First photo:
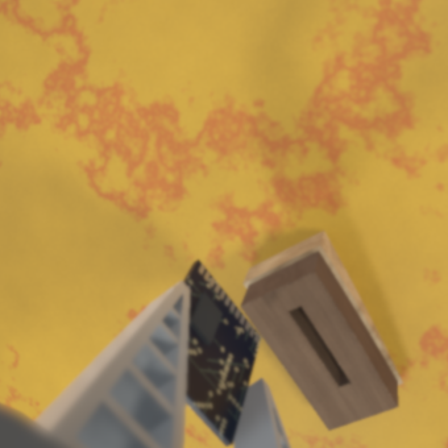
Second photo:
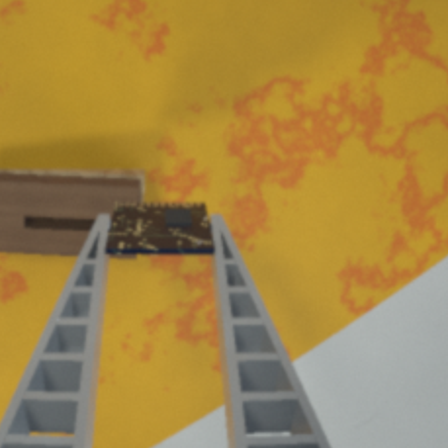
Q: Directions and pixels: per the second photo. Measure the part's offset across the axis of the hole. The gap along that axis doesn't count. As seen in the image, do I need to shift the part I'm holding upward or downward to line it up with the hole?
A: downward
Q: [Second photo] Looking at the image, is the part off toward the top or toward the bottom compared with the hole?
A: It's off toward the top of the image.
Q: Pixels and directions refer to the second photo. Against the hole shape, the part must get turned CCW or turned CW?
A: CW
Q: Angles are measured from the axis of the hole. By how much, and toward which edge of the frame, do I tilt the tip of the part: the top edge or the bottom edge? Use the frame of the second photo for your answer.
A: 3° toward the bottom edge
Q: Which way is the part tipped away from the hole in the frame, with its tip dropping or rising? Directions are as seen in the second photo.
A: rising
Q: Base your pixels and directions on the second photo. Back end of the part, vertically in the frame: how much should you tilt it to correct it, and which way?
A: 3°, up
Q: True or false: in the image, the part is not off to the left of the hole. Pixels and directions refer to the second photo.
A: True
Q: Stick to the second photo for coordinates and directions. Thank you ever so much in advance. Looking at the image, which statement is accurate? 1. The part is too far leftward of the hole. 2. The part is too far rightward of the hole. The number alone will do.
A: 2
